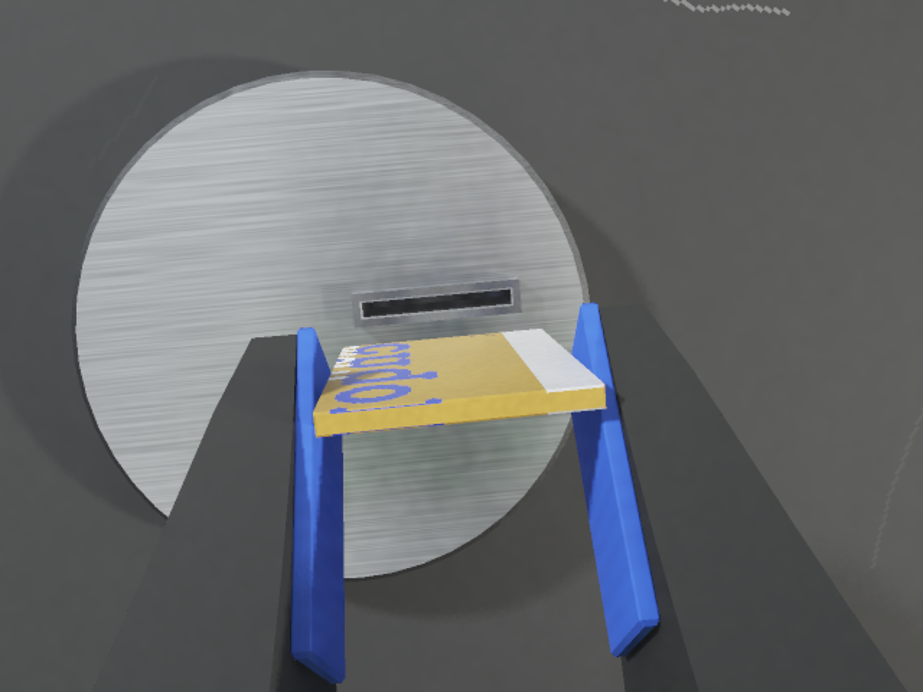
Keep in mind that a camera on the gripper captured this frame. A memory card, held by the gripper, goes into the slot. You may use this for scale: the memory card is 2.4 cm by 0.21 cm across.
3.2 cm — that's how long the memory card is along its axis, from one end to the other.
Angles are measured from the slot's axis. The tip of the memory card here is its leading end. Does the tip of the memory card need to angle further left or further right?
Further right

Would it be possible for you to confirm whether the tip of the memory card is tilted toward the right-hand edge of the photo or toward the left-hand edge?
It is tilted toward the left-hand edge.

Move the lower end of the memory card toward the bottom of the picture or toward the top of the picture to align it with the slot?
Up

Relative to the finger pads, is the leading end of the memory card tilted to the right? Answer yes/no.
No

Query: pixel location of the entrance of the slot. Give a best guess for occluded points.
(436, 303)

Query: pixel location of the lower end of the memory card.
(443, 346)

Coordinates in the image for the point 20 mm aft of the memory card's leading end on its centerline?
(453, 380)

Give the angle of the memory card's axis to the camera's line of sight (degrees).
10

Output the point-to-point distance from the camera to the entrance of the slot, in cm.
13.0 cm

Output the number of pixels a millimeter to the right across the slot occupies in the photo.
6.2

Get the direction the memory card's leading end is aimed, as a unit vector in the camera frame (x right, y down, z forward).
[-0.07, -0.17, 0.98]

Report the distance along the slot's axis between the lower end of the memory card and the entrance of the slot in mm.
Hard to tell from nearly end-on: about 24 to 38 mm. A side view would help.

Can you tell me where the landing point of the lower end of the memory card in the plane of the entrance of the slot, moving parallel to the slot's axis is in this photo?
(440, 312)

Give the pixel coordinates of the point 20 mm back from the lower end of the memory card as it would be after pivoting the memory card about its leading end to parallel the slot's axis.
(446, 380)
